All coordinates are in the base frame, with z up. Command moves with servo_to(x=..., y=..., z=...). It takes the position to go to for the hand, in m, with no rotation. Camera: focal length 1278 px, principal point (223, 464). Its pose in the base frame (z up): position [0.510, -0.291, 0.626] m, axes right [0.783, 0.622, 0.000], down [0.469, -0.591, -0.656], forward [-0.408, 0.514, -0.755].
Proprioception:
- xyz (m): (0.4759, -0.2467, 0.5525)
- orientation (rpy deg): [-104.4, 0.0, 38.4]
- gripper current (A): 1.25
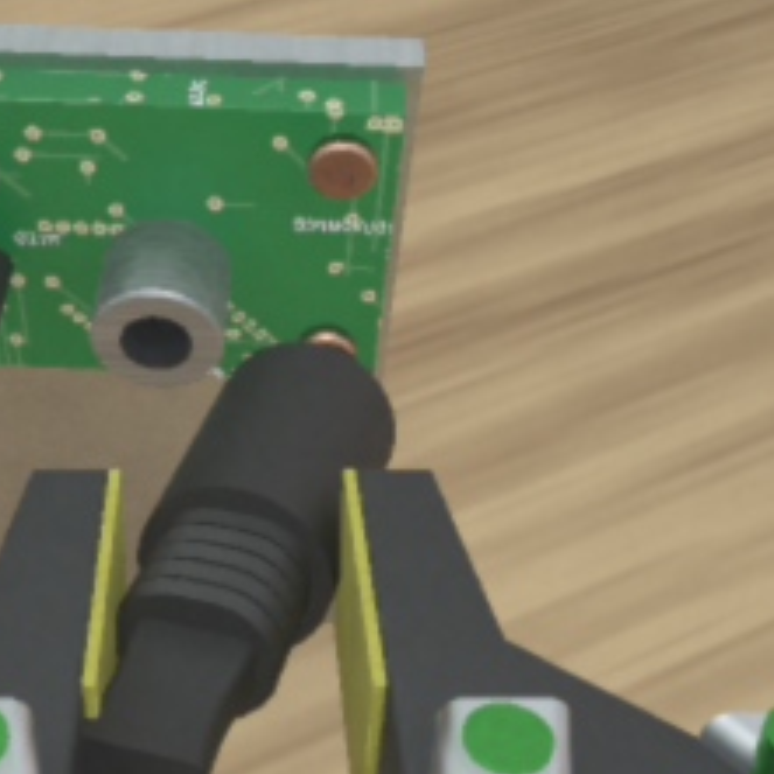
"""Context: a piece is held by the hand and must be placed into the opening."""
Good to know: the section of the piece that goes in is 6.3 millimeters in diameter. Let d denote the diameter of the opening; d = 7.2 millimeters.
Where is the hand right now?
(0.4759, -0.2467, 0.5525)

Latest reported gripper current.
1.25 A

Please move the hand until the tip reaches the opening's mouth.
servo_to(x=0.4581, y=-0.2505, z=0.5487)
